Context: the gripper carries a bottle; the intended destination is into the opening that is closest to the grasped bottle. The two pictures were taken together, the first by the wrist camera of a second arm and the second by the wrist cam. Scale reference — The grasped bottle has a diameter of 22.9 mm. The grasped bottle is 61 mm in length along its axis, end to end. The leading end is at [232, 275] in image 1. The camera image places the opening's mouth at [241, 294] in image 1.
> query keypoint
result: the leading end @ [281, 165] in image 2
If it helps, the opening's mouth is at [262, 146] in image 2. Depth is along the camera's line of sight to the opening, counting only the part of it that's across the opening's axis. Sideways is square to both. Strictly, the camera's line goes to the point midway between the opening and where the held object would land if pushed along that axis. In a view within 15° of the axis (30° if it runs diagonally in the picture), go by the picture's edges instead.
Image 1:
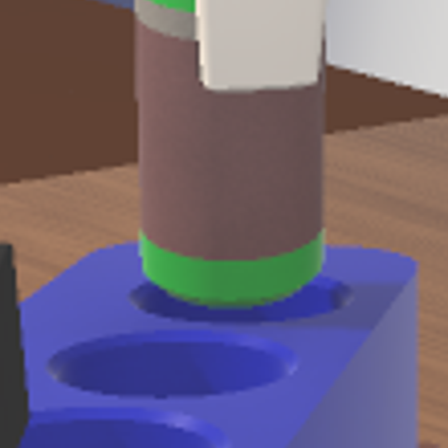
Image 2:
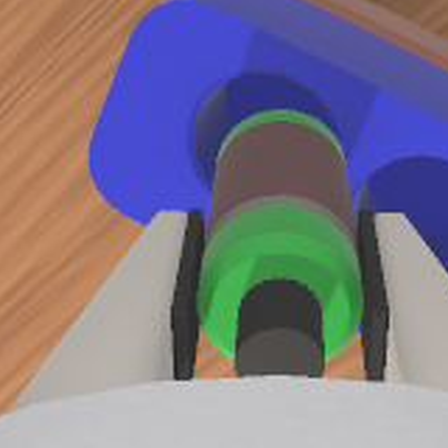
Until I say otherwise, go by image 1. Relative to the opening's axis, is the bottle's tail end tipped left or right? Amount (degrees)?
Right, 0.1°
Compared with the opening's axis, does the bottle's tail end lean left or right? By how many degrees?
Right, 0.1°
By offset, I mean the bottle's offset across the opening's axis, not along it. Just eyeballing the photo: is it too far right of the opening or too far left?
It's too far left.
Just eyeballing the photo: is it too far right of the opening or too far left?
It's too far left.
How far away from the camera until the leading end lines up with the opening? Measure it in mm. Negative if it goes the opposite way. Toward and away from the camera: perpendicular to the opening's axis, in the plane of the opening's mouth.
4.4
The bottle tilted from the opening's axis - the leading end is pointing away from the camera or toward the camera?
Away
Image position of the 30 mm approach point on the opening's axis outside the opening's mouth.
[240, 65]
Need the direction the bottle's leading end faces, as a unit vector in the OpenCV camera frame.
[-0.04, 0.93, 0.38]
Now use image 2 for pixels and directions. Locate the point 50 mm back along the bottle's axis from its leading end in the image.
[280, 319]
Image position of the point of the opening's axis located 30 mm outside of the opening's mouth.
[220, 215]
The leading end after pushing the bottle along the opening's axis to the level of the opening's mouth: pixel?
[285, 157]
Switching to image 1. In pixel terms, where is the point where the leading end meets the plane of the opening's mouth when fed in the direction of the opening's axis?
[233, 303]
